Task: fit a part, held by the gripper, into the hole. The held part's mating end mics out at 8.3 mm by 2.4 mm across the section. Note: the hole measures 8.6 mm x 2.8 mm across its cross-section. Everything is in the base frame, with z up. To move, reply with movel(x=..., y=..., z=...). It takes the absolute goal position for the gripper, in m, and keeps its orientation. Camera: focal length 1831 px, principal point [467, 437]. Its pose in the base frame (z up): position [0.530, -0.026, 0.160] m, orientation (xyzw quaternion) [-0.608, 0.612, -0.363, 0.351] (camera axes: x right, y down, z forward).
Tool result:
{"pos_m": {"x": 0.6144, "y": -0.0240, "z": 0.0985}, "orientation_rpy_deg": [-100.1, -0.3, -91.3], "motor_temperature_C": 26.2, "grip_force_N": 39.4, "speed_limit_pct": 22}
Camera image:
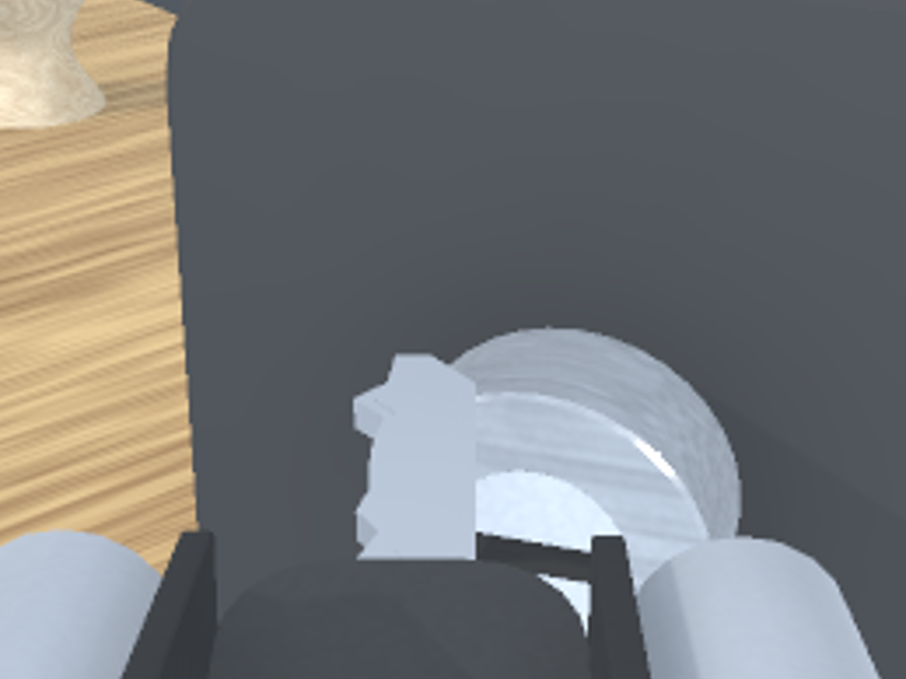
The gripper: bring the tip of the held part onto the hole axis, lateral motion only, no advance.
movel(x=0.6119, y=-0.0317, z=0.0833)
